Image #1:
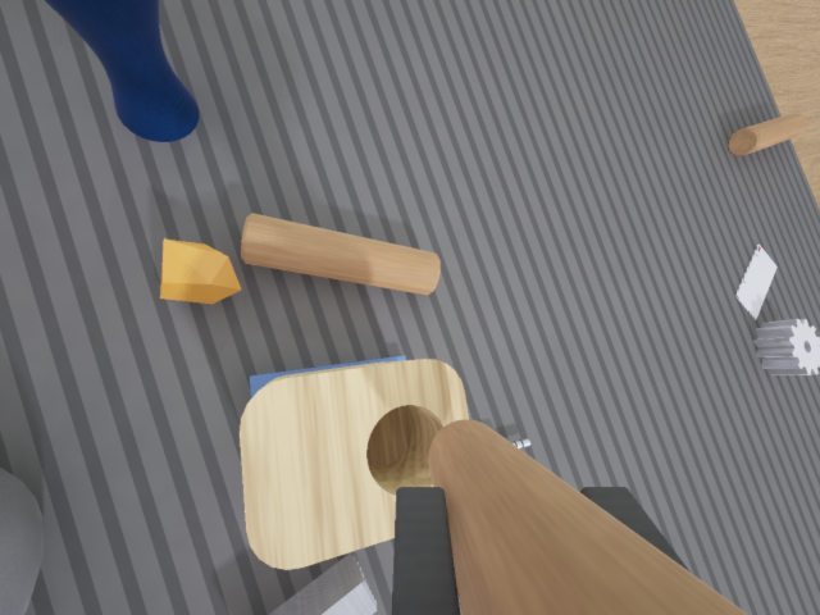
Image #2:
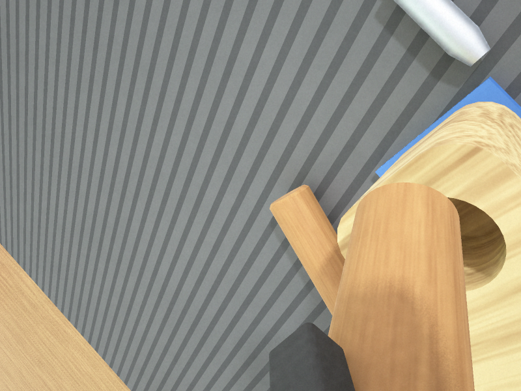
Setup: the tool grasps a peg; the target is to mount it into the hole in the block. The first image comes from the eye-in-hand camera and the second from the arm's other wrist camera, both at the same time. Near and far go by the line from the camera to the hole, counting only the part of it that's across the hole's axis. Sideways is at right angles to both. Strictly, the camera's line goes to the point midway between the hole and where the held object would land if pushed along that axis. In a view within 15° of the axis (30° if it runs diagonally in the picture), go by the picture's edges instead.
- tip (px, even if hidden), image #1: (466, 458)
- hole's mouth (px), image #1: (409, 449)
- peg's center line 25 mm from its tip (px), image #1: (489, 493)
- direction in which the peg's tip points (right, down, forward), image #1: [0.00, 0.16, 0.99]
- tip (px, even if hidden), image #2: (405, 218)
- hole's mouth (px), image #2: (444, 246)
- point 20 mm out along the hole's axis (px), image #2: (424, 295)
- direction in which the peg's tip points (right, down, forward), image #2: [0.33, -0.60, 0.73]
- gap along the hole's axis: 10.0 mm
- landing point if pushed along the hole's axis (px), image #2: (416, 200)
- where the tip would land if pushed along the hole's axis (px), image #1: (449, 449)
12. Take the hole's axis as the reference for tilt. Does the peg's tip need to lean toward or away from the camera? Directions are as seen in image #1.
It needs to lean toward the camera.
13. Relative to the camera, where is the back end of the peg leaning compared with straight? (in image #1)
Toward the camera
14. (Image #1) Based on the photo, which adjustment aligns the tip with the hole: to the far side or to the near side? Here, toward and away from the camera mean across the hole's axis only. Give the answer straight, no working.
near side
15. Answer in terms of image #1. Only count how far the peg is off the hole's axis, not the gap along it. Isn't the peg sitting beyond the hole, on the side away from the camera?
Yes
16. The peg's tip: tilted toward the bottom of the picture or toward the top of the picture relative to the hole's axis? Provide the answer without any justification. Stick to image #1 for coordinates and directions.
up
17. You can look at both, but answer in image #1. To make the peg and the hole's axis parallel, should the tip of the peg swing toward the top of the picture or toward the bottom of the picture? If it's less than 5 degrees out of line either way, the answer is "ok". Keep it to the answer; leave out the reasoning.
down
